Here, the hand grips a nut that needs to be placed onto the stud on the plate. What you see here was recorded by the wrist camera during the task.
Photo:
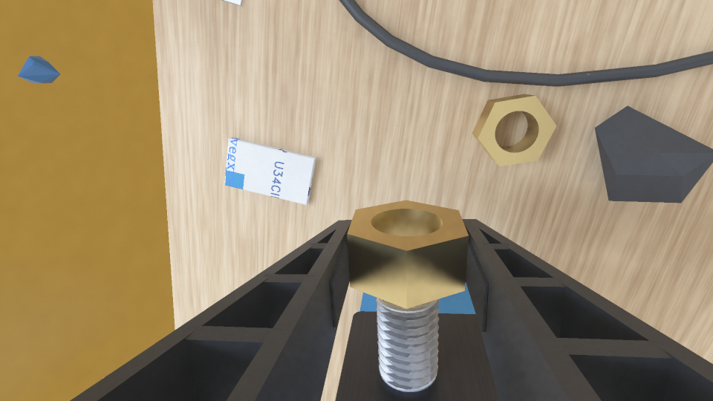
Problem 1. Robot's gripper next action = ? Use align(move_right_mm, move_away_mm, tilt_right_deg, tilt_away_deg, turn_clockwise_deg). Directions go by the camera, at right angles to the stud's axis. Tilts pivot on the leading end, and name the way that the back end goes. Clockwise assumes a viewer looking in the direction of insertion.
align(0.2, 0.0, -1, 1, 0)
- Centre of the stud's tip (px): (406, 291)
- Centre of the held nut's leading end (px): (406, 272)
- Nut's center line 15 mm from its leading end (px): (406, 227)
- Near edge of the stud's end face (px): (407, 308)
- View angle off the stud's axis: 57.3°
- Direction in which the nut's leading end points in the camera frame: [0.04, 0.94, 0.33]
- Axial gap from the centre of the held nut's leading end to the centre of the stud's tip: 6.5 mm
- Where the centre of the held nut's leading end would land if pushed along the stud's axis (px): (406, 291)
